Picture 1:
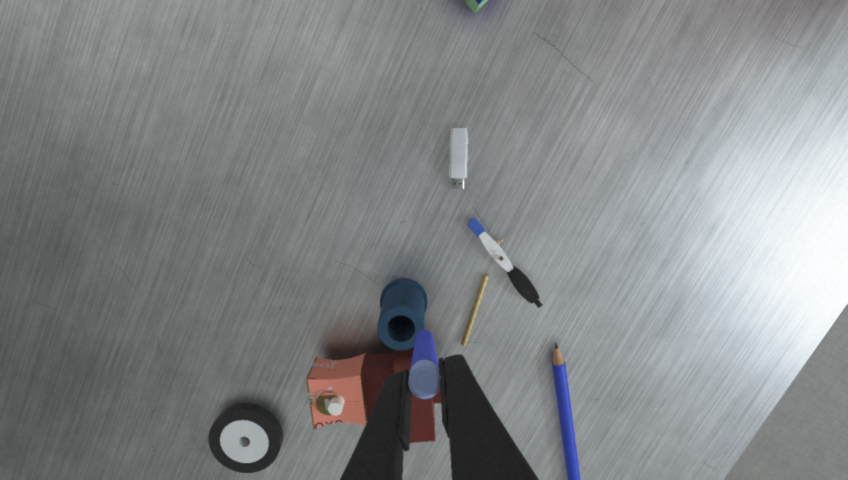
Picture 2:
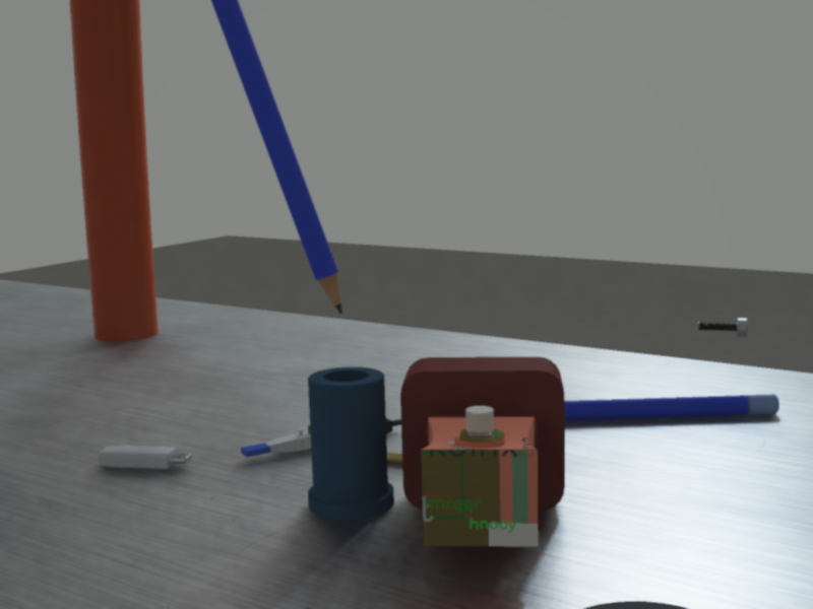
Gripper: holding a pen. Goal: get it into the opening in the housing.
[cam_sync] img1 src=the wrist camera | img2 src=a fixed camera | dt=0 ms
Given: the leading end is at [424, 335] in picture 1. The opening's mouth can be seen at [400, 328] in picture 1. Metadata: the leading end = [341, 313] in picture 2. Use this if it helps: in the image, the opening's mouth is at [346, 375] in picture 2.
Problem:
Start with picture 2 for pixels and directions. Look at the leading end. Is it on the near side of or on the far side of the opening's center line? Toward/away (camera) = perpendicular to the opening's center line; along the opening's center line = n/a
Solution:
far side
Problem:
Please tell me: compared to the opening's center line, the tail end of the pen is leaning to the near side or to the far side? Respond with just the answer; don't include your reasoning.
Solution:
far side
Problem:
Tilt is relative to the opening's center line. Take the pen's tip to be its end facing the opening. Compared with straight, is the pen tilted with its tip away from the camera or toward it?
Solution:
It's tilted with its tip toward the camera.
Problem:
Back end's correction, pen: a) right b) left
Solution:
a
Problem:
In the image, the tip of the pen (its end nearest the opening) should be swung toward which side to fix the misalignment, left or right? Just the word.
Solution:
left
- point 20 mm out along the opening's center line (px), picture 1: [399, 342]
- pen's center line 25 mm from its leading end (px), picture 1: [424, 340]
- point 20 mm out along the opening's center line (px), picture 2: [344, 321]
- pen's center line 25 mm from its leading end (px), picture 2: [317, 250]
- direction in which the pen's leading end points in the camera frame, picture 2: [0.34, 0.93, 0.13]
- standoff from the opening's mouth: 20 mm
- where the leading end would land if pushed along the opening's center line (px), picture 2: [343, 366]
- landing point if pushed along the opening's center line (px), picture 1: [424, 321]
